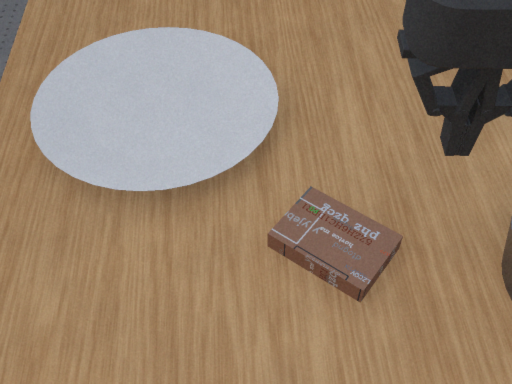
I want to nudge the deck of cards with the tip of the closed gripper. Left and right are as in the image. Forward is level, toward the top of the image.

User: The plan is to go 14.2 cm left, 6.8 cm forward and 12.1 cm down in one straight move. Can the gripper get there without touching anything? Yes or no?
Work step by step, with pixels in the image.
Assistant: Path of the gripper's tip: (454, 146) to (233, 190)
Height above the table: 16.0 cm to 3.9 cm
Nothing is in the way.
Answer: Yes
